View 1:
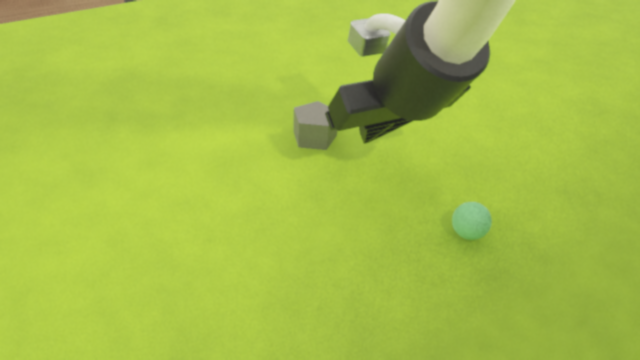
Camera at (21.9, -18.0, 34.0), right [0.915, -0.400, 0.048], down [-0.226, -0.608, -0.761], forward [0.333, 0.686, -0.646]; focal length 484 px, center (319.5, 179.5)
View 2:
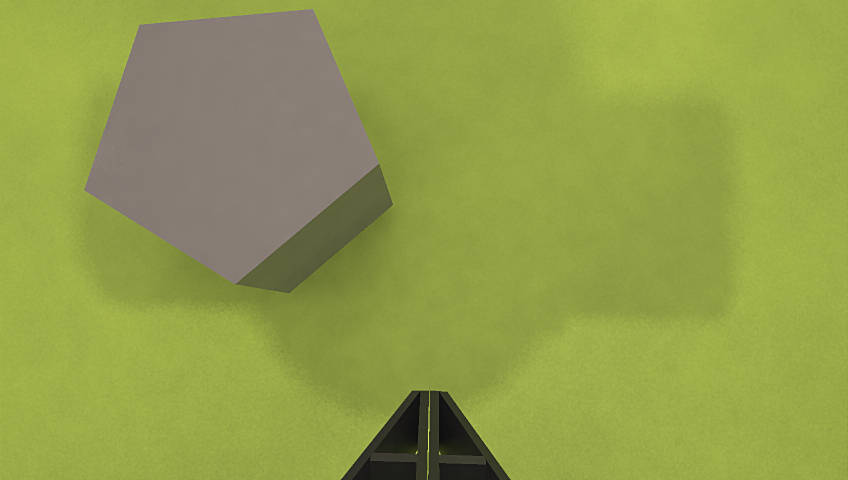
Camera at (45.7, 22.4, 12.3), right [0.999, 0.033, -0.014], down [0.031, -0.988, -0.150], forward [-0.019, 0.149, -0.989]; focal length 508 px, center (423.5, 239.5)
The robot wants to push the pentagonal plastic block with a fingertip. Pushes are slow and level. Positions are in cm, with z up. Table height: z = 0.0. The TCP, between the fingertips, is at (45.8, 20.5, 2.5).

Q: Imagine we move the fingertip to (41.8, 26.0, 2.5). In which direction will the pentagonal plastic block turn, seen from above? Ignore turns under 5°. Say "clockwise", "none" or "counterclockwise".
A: none

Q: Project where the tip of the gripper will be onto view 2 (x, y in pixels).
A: (241, 132)

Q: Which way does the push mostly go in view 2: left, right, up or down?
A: up
